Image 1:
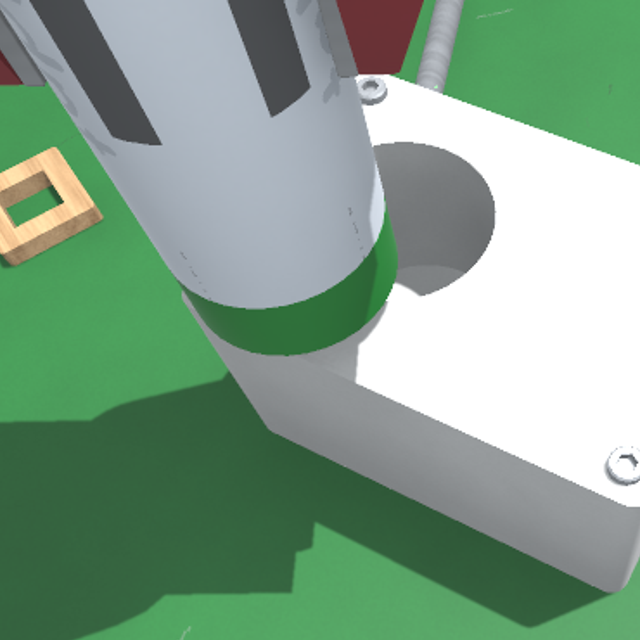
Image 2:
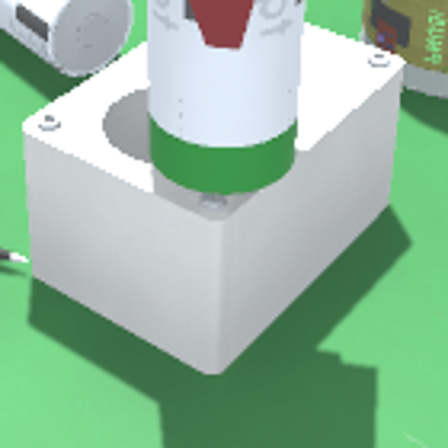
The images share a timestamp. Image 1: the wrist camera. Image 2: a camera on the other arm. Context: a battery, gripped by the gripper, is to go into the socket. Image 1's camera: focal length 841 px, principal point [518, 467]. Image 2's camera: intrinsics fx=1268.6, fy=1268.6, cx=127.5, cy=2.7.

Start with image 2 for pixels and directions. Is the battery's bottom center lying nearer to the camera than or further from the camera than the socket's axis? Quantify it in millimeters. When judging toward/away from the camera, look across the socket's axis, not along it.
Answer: Nearer, 16.4 mm
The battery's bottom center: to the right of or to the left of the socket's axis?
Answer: Right
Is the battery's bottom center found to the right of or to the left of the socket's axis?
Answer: Right
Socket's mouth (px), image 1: [395, 217]
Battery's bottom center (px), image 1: [295, 268]
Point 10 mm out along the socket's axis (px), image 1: [385, 175]
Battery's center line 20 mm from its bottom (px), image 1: [256, 177]
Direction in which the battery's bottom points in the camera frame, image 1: [0.03, 0.41, 0.91]
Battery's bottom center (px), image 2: [221, 150]
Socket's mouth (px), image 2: [173, 123]
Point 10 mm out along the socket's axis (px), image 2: [173, 88]
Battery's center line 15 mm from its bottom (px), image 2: [223, 94]
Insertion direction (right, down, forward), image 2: [0.01, 0.87, 0.49]
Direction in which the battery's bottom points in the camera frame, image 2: [0.01, 0.87, 0.49]
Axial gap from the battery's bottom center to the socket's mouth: 4.3 mm
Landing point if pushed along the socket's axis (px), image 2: [221, 165]
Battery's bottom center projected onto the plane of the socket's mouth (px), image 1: [302, 285]
